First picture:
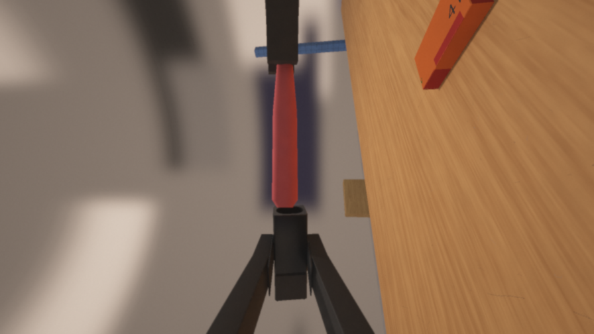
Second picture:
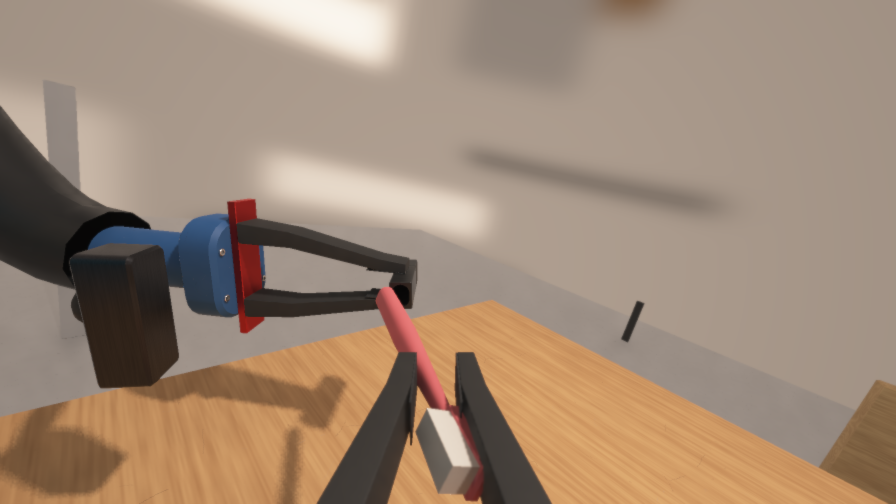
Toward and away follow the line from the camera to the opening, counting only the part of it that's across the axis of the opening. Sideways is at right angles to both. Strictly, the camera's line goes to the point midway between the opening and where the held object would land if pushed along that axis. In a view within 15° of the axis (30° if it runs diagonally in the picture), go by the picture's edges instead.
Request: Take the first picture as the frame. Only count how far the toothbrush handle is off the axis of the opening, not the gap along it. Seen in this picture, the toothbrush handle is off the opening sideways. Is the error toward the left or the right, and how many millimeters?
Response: Toward the left, 3 mm
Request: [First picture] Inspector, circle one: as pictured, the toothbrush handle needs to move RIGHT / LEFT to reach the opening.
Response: Right
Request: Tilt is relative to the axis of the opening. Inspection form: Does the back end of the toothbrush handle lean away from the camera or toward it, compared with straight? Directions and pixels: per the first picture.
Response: The back end leans 20.8° away from the camera.
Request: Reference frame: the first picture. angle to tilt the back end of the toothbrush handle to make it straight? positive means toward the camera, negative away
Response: +20.8°
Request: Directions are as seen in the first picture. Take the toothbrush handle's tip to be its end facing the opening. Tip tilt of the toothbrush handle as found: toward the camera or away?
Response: As found, the tip is tilted 20.8° toward the camera.
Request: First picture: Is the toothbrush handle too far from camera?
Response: No
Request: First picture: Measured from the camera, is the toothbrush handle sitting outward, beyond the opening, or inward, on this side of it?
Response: Inward
